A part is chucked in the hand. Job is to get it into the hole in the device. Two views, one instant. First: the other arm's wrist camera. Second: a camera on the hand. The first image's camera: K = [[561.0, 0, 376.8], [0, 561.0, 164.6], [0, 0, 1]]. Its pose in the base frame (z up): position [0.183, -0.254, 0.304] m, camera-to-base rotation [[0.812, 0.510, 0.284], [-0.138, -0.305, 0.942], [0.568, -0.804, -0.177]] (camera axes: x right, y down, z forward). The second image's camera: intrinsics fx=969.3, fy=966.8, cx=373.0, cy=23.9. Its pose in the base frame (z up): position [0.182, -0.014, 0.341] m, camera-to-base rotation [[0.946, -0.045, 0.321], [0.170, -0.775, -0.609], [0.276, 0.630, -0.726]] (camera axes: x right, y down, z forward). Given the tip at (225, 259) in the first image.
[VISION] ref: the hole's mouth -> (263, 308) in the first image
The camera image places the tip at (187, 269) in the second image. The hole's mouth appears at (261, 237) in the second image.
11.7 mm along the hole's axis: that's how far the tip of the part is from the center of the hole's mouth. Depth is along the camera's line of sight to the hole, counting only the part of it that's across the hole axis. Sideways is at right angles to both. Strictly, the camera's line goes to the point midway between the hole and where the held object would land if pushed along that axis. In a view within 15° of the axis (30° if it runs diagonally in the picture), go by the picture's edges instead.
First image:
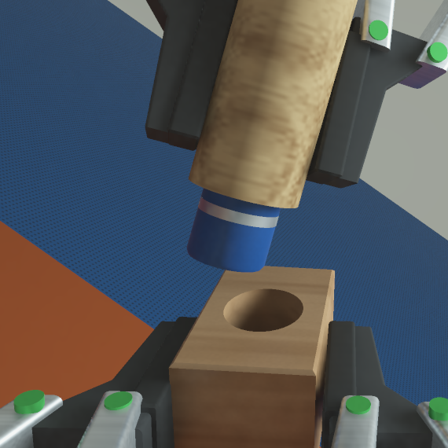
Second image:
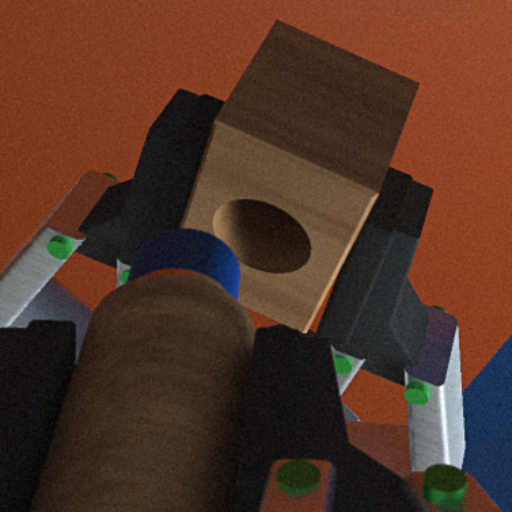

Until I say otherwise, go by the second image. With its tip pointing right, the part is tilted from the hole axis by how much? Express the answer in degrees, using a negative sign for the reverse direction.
-12

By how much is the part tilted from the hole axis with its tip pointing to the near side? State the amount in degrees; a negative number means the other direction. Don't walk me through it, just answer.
-16
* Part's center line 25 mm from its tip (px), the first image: (256, 148)
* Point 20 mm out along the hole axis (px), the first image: (263, 226)
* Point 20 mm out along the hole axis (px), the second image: (214, 334)
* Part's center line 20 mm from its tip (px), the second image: (167, 365)
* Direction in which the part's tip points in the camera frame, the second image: [-0.04, -0.43, 0.90]
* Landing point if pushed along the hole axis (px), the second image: (216, 216)
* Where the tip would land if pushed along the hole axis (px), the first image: (226, 306)
